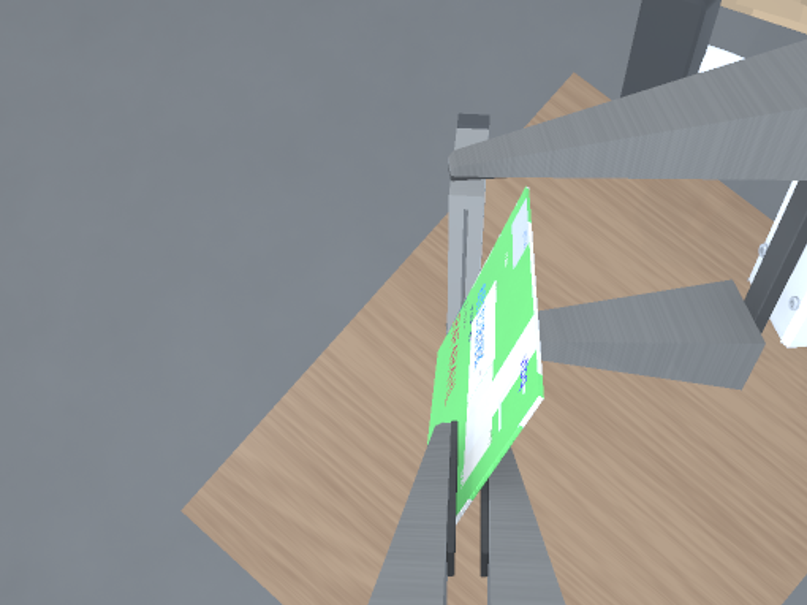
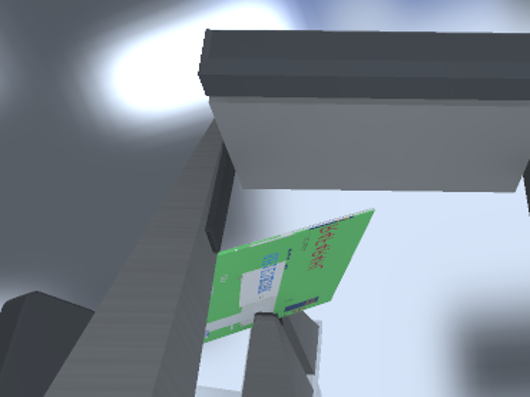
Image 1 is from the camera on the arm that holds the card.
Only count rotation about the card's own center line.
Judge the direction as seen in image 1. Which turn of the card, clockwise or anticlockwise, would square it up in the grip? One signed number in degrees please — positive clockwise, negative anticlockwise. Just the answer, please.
-25
